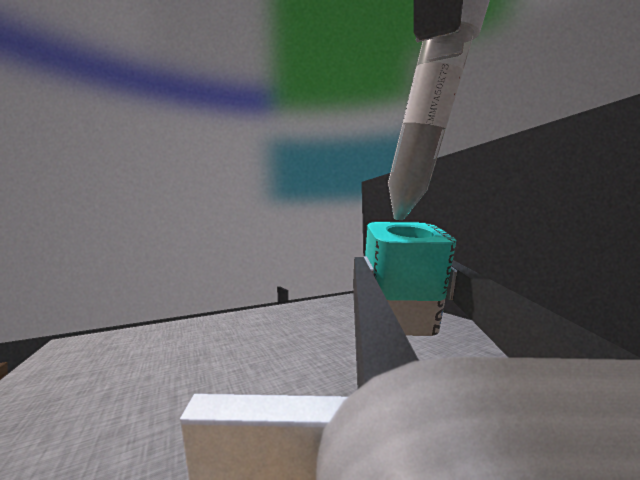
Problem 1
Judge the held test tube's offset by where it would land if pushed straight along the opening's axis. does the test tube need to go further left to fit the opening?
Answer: no
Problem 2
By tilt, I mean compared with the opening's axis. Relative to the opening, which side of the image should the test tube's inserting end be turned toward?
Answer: Right
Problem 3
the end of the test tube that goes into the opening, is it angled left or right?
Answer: left
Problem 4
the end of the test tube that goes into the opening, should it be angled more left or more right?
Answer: right
